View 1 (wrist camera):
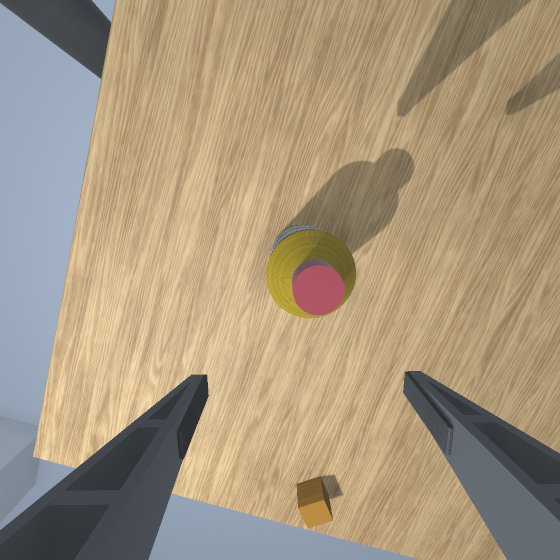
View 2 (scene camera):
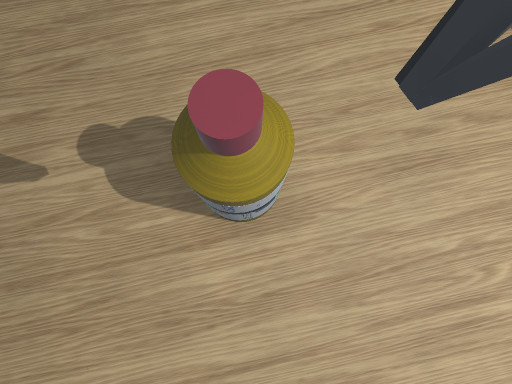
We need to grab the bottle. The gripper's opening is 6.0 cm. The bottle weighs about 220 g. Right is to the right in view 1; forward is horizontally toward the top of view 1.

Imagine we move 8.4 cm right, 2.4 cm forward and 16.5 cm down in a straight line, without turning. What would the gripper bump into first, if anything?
The bottle
